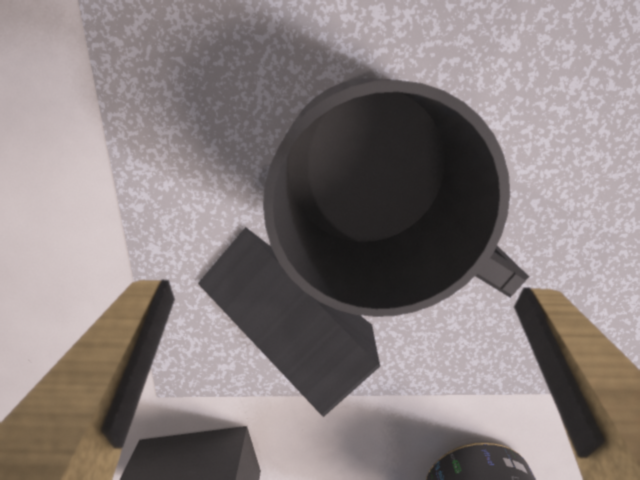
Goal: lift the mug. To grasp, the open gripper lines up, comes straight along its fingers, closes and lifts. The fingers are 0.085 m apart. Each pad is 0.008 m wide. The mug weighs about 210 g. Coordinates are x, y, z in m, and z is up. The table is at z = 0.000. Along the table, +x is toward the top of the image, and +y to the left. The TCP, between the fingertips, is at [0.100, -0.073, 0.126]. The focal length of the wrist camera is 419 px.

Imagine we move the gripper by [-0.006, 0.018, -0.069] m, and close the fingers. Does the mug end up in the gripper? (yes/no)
yes

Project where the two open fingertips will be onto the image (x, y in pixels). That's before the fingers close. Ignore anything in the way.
[187, 220] and [397, 225]

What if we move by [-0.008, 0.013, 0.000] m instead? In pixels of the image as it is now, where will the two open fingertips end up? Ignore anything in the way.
[126, 317] and [461, 324]

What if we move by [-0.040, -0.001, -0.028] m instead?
[216, 353] and [463, 358]
